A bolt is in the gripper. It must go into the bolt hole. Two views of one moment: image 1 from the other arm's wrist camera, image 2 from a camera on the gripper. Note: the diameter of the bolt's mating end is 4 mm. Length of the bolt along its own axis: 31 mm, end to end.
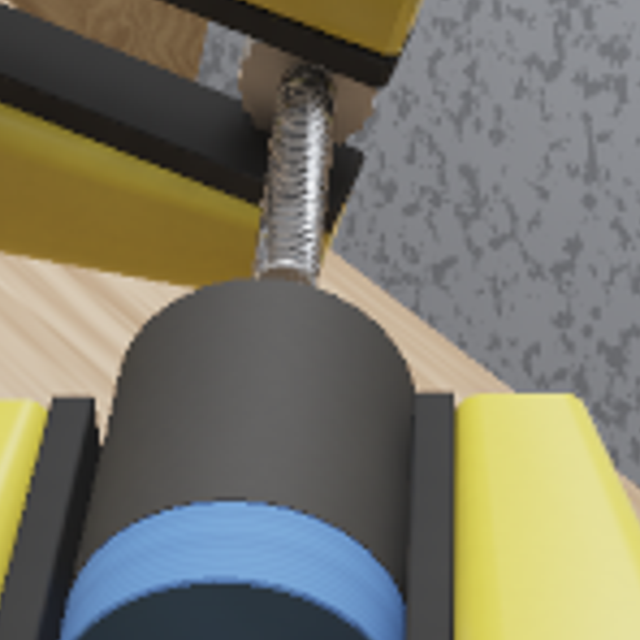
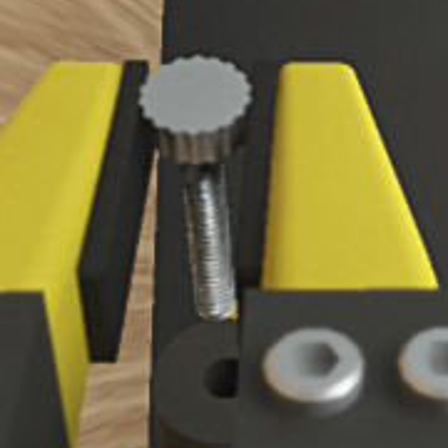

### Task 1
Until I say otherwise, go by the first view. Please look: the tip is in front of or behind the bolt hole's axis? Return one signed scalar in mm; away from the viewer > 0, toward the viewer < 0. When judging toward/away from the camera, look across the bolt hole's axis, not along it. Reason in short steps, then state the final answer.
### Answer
The first view: tip at (283, 292), bolt hole at (267, 405)
The second view: tip at (215, 305), bolt hole at (227, 378)
Let g be the gap along the axis, d the offset away from the first view's camera, and s the offset to the right in the first view
s ≈ 0.1 mm
In the first view it looks 6.8 mm out along the axis: 0.56 g - 0.83 d = 6.8
In the second view it looks 7.4 mm out along the axis: 0.56 g + 0.27 d + 0.79 s = 7.4
Solving: g = 12.8 mm, d = 0.5 mm
Final answer: 0.5
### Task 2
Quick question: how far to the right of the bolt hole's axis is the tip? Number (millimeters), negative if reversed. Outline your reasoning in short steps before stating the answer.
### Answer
Tip at (283, 292), bolt hole at (267, 405)
Gap along the axis ≈ 12.9 mm
Pushed straight in, it lands at (268, 413)
Its miss has a component of 2.2 px to the right
Scale that way ≈ 18.51 px/mm
Offset = 2.2 / 18.51 = 0.1 mm
Final answer: 0.1
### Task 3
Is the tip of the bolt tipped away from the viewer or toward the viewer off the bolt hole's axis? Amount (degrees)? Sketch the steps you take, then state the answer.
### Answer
Tip at (283, 292)
30 mm back along its center line: (310, 68)
If it were straight, that would be at (311, 69)
The difference has a component of 1.3 px toward the viewer
At about 12.96 px/mm, that's 1.3 / 12.96 = 0.1 mm
Its tail end leans asin(0.1 / 30) = 0° that way
Final answer: 0 deg
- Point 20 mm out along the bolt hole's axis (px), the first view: (290, 225)
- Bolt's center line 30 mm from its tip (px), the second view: (195, 100)
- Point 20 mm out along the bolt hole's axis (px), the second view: (216, 264)
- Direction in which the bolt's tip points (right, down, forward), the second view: [-0.07, 0.70, 0.71]
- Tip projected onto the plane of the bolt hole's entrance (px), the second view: (222, 376)
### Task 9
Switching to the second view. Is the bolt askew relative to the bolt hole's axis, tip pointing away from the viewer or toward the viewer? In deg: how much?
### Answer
0 deg
